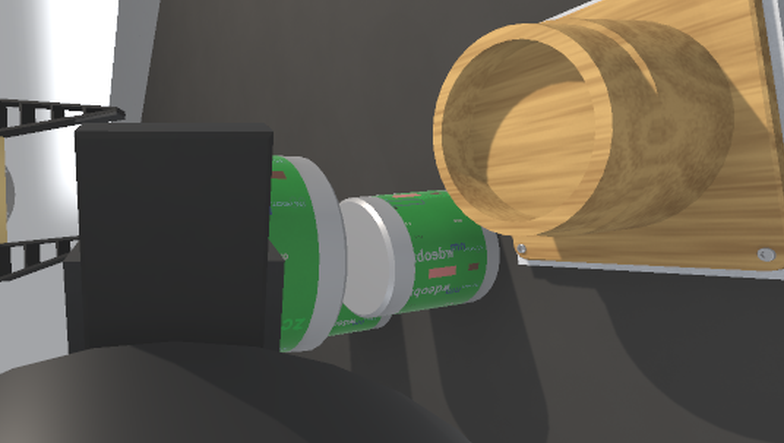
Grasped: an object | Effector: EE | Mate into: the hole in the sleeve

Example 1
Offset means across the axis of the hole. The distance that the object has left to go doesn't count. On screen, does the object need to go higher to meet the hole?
Yes
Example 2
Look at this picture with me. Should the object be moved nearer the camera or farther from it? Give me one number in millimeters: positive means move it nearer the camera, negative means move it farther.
+10.4 mm
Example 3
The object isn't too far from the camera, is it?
Yes, it is.
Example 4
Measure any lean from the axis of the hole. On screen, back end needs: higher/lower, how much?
Lower, 5°
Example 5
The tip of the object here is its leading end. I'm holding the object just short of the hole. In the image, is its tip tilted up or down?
Down
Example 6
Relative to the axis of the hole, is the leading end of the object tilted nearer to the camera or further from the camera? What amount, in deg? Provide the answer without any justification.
1° nearer
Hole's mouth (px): [506, 132]
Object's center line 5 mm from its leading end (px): [286, 252]
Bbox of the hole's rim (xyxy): [441, 39, 595, 221]
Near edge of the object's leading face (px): [347, 257]
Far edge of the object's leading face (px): [264, 247]
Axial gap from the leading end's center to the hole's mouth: 83.3 mm
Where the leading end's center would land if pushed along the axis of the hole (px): [493, 229]
